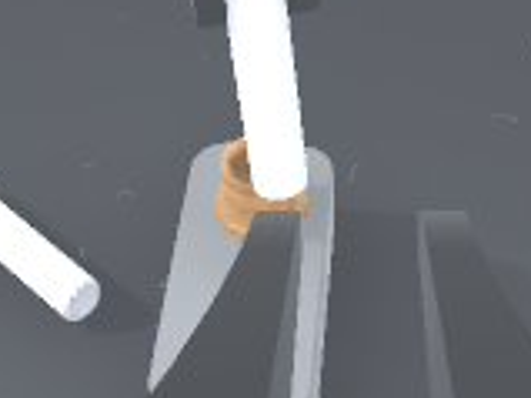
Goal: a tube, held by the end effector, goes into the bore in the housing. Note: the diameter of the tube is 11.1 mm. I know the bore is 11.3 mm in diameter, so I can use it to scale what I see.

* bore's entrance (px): (257, 161)
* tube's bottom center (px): (280, 182)
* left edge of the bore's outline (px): (230, 163)
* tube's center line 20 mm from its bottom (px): (268, 99)
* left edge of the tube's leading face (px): (253, 185)
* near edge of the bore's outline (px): (259, 181)
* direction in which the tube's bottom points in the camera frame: [0.08, 0.76, 0.64]
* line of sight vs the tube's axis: 52.9°
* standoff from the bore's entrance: 1 mm
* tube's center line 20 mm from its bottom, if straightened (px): (276, 111)
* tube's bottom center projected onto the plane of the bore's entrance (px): (280, 186)

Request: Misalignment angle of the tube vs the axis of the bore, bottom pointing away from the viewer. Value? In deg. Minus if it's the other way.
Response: -11.3

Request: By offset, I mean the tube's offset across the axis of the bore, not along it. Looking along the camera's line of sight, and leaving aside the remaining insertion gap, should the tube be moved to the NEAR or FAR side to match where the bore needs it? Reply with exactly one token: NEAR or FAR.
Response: FAR

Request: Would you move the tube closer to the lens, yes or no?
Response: No
